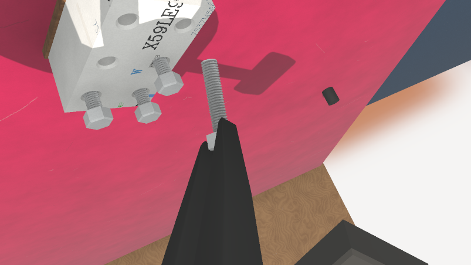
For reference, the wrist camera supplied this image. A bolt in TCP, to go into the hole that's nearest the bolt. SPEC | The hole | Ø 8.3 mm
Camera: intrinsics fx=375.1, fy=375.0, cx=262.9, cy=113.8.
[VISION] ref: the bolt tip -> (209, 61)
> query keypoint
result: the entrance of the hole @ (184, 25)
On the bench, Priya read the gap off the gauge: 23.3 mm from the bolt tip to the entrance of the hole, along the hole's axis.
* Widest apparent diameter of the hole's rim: 17 px
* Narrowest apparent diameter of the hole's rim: 10 px
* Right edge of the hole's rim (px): (192, 22)
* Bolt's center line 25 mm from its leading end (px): (217, 111)
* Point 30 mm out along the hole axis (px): (206, 75)
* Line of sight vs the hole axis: 56°
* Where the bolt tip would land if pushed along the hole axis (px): (191, 23)
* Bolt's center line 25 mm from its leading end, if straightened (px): (229, 105)
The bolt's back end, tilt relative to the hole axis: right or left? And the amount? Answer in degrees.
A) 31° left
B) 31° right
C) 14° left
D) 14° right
C
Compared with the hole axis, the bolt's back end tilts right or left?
Left
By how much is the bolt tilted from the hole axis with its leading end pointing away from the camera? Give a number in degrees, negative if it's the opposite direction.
-9
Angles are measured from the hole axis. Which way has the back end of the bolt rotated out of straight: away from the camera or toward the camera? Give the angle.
Away from the camera, 9°
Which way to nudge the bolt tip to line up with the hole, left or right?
Left
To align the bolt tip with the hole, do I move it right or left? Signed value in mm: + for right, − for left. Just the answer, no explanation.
-4
